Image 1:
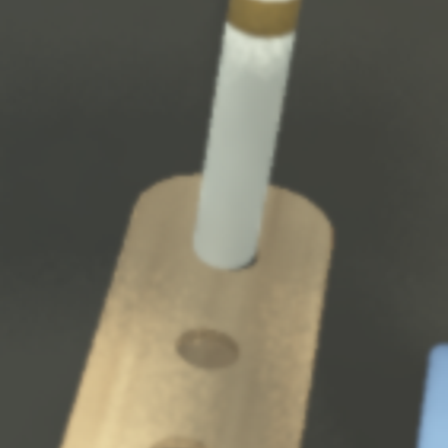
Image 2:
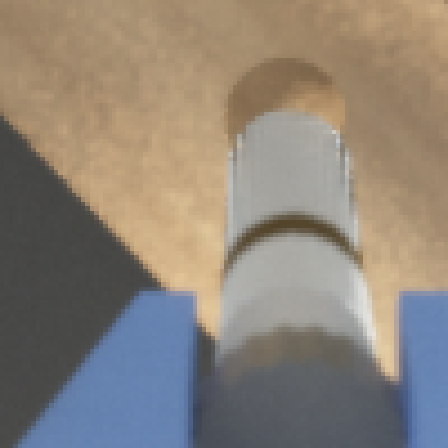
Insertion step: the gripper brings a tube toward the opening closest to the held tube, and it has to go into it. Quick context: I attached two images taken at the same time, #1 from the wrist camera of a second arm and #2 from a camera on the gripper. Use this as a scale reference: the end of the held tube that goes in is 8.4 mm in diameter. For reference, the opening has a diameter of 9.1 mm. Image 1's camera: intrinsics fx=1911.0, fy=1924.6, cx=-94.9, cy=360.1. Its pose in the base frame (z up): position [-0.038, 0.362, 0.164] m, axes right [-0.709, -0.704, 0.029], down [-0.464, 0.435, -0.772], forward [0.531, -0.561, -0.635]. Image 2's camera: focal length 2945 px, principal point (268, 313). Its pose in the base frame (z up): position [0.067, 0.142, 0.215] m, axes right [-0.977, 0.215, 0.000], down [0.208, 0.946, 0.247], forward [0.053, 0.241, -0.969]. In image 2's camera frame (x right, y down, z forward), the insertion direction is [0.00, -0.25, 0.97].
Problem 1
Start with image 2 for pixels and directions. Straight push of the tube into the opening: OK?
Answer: Yes. It's lined up and straight, so guide it straight in.
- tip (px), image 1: (223, 251)
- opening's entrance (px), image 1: (207, 348)
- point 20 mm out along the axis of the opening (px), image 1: (227, 231)
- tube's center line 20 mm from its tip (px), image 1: (244, 124)
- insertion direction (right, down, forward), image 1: [-0.03, 0.77, 0.64]
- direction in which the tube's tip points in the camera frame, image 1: [-0.03, 0.77, 0.64]
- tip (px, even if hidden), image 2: (289, 166)
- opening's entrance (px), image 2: (284, 117)
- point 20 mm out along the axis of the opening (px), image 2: (286, 171)
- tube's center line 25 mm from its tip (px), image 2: (292, 246)
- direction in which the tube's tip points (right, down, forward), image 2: [0.00, -0.25, 0.97]
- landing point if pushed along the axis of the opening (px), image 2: (287, 121)
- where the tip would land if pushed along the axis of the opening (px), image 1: (207, 350)
